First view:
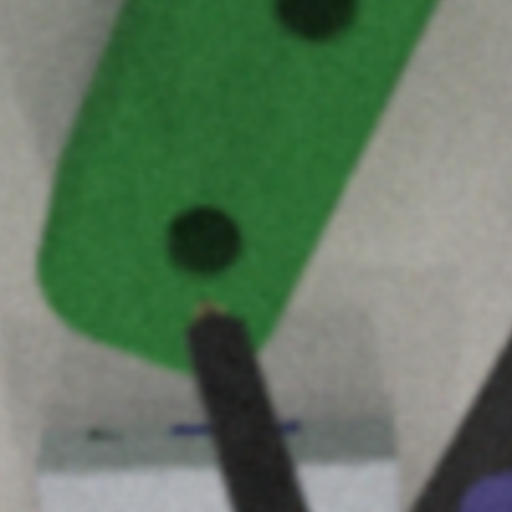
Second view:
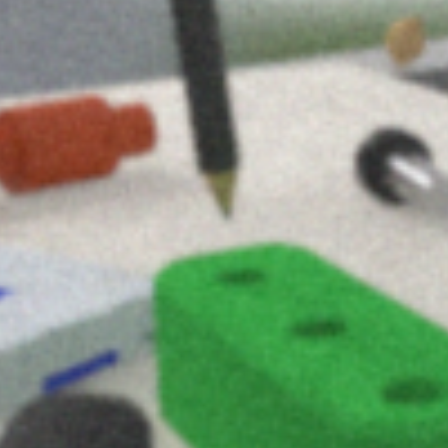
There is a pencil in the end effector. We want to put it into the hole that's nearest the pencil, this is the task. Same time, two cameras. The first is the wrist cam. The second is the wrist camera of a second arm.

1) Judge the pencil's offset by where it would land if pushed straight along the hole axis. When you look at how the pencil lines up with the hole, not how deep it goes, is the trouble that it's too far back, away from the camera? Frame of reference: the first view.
Yes
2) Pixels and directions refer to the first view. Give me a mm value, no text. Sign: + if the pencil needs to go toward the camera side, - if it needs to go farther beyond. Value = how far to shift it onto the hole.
2.8
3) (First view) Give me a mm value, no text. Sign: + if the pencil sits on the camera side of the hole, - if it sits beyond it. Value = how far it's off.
-2.8
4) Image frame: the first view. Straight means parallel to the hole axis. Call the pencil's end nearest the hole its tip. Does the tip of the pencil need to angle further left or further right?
Further right
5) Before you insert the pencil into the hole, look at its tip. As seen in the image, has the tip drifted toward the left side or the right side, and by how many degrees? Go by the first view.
The left side, 9 degrees
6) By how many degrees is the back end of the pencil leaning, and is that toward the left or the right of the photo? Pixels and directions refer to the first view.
9°, toward the right.
